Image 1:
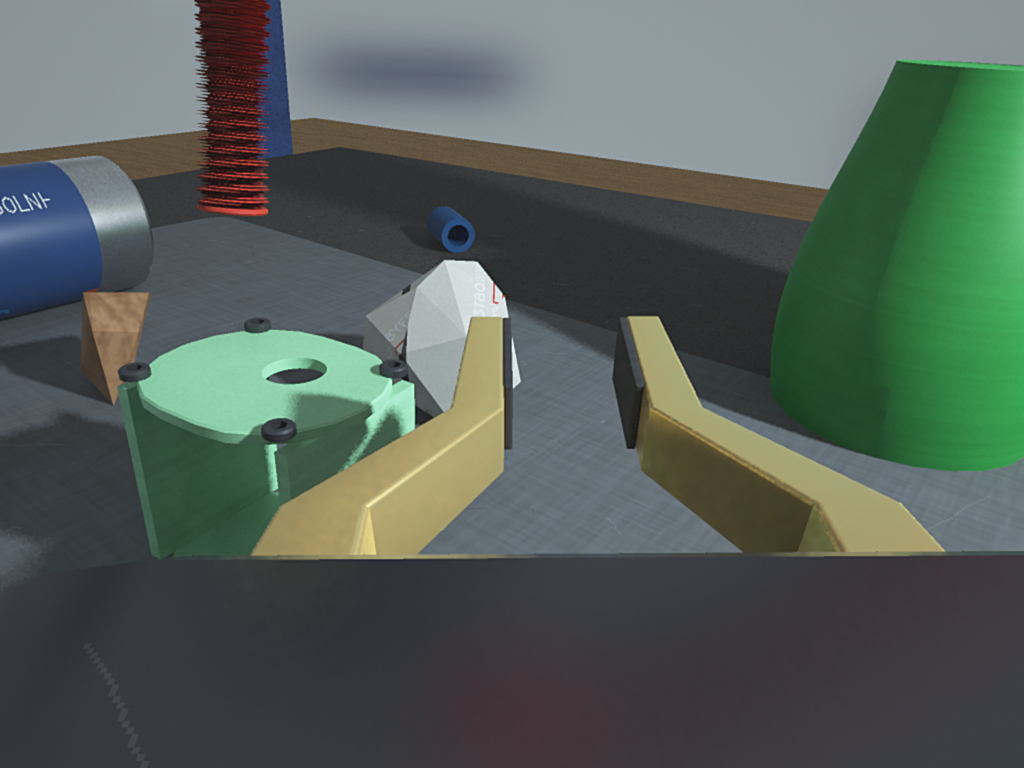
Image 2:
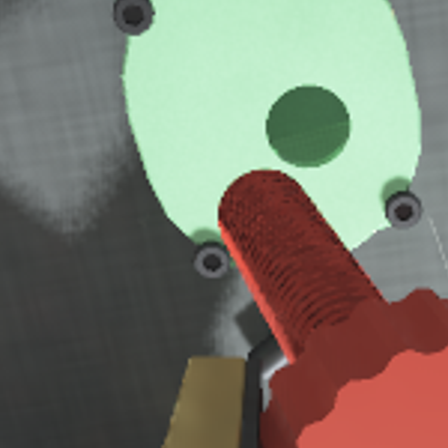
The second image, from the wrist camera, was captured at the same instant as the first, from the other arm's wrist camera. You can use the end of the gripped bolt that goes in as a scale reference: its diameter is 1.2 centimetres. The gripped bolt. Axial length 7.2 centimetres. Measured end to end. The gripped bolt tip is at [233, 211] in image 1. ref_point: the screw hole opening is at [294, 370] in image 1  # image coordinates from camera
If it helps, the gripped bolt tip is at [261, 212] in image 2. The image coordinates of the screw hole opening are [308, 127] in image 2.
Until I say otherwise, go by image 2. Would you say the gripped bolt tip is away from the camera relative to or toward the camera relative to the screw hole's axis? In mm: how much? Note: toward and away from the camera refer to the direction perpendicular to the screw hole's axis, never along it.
Toward, 2.1 mm
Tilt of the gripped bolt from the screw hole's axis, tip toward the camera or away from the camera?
Away
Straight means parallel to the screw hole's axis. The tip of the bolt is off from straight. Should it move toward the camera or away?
toward
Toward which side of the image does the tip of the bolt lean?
Left
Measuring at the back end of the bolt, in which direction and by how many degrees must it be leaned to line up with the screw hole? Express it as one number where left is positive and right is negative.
+9.7°
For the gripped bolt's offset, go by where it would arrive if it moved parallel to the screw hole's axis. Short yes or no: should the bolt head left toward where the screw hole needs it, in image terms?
No
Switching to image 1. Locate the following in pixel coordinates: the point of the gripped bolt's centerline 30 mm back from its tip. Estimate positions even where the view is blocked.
[233, 23]
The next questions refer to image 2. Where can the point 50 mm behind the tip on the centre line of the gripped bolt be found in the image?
[371, 384]
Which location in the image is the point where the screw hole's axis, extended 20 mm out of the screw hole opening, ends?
[320, 179]
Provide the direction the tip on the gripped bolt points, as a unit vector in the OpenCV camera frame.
[-0.25, -0.49, 0.84]
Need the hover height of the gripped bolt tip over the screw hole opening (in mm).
32.5 mm
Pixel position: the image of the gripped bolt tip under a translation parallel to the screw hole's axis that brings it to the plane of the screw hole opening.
[250, 123]
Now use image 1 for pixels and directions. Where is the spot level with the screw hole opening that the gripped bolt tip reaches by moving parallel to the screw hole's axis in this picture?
[253, 381]
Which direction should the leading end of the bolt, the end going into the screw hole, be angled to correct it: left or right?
right
